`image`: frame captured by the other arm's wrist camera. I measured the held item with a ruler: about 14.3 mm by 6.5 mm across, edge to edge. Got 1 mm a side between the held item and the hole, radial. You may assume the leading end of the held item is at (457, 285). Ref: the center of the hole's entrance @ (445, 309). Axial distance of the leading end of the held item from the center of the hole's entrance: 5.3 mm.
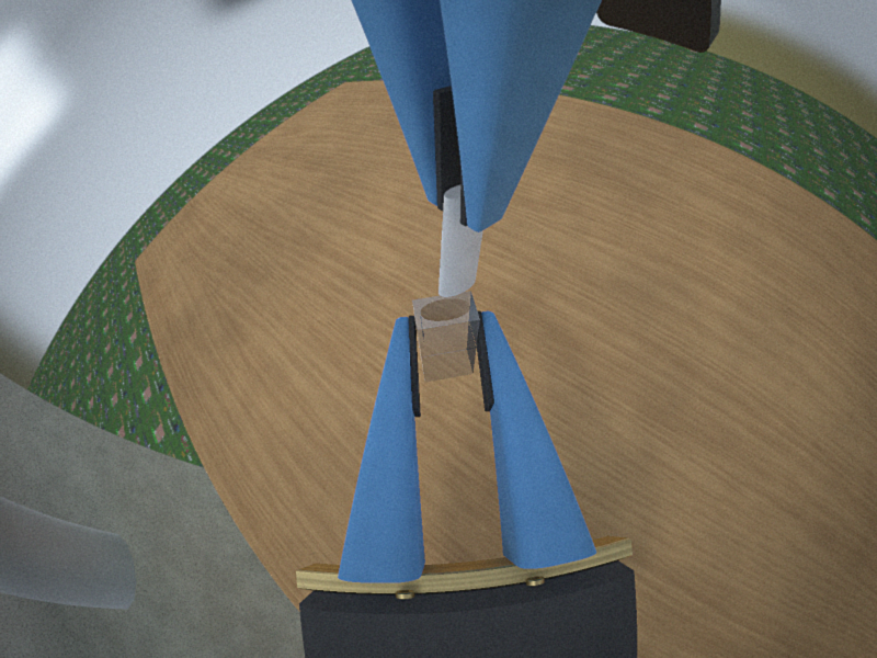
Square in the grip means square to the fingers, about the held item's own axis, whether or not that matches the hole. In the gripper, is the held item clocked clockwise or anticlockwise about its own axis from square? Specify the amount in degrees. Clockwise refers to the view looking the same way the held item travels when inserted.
clockwise, 3°
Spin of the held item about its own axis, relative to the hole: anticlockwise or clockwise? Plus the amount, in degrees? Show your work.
Across its tip, its midline runs from (440, 295) to (473, 277)
Matched to the hole, that would run from (435, 287) to (478, 283)
So it's rolled about 28° anticlockwise
Answer: anticlockwise, 28°
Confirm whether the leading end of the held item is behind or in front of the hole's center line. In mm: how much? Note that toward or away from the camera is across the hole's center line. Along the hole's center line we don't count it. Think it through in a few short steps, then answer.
Tip at (457, 285), hole at (445, 309)
Gap along the axis ≈ 5.3 mm
Pushed straight in, it lands at (457, 296)
Its miss has a component of 13.3 px away from the viewer
Scale that way ≈ 2.44 px/mm
Offset = 13.3 / 2.44 = 5.5 mm
Answer: behind, 5.5 mm
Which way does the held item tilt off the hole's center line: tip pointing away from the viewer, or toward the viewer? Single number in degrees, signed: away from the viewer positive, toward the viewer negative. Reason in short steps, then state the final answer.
If it were straight, the held item would be seen about 41° from end-on
It's seen about 46° from end-on
Its back end leans 46 - 41 = 5° away from the viewer, so its tip points toward the viewer
Answer: -5
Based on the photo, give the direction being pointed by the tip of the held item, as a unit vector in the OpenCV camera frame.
[-0.04, 0.62, 0.78]
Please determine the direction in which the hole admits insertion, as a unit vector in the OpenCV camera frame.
[0.03, 0.55, 0.83]
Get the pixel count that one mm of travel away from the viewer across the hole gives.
2.5
